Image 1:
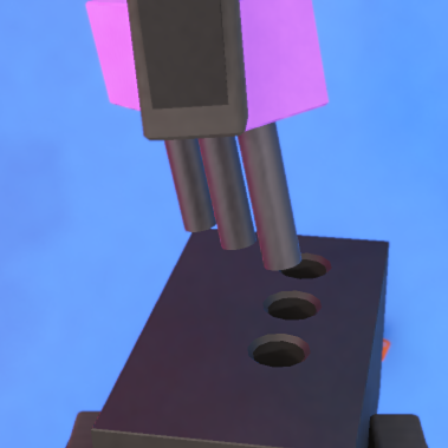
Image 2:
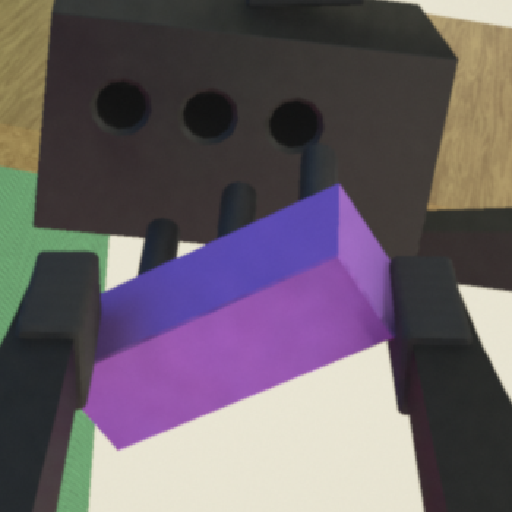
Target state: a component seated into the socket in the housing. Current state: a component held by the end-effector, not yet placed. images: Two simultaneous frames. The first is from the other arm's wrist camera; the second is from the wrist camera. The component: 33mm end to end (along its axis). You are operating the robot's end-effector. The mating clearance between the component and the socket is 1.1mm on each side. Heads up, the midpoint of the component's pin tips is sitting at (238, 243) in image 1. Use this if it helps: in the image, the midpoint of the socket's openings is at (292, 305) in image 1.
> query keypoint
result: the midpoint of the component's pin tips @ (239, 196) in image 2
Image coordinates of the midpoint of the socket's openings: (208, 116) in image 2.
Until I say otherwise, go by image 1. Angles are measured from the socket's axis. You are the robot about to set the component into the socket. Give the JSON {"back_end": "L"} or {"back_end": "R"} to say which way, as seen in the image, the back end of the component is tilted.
{"back_end": "L"}

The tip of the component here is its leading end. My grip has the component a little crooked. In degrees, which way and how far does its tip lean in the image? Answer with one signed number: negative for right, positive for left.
-11°

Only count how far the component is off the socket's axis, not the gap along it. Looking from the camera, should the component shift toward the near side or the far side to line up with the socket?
Far side

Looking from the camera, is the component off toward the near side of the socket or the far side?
Near side

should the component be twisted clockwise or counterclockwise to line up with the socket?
clockwise

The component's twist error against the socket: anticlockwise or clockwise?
The twist error is anticlockwise.

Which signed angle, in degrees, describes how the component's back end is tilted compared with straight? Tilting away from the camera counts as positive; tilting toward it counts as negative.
+8°

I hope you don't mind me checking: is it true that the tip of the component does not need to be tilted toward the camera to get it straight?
Yes

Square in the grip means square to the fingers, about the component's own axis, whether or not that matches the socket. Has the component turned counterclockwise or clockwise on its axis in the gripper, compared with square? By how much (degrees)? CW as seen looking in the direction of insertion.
32° counterclockwise
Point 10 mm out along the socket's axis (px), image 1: (292, 242)
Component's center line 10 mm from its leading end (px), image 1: (223, 171)
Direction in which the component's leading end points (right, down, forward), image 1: [0.19, 0.90, 0.40]
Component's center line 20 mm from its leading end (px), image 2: (229, 289)
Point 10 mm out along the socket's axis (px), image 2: (211, 142)
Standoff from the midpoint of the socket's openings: 12 mm
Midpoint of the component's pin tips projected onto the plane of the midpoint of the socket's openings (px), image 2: (234, 164)
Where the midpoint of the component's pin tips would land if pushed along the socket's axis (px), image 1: (240, 317)

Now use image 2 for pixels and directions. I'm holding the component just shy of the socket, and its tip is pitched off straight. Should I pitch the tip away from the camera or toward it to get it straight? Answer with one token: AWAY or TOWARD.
AWAY

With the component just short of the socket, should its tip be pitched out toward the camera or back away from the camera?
Back away from the camera

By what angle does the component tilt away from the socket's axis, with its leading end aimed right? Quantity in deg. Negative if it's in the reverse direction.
9

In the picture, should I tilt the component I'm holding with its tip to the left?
Yes

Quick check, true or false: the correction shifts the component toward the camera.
True

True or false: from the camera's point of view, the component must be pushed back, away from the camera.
False
